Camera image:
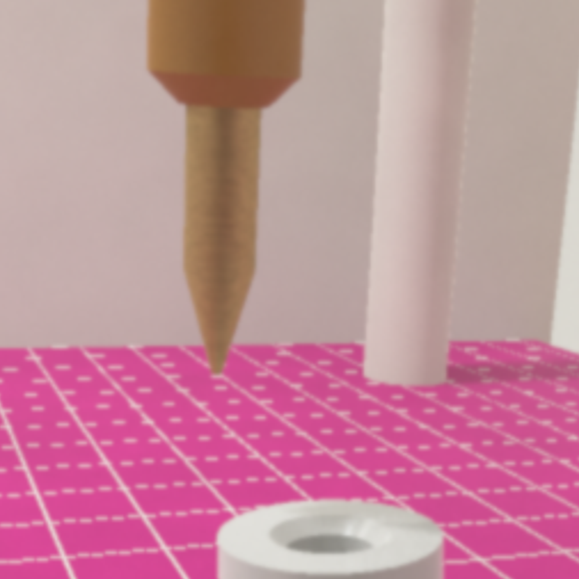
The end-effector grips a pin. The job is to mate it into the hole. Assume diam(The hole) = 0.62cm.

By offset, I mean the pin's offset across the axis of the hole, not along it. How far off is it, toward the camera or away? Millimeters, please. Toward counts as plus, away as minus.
-4.6 mm
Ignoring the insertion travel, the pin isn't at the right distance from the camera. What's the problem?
It's too far from the camera.
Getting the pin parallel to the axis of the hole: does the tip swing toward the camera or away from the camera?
toward
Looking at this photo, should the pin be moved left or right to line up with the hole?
It should be moved right.
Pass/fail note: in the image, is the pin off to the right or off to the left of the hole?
Off to the left
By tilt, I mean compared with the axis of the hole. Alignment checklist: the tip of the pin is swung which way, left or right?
left
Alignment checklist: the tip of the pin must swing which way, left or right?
right
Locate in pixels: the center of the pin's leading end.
x=216, y=373
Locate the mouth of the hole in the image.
x=329, y=533
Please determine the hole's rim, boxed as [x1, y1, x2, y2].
[285, 519, 374, 548]
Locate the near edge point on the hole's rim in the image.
x=332, y=548
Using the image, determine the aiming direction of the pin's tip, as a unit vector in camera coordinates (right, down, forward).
[-0.05, 0.95, 0.32]
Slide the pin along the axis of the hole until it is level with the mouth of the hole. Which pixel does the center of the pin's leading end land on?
x=221, y=515
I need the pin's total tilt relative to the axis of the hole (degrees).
8°
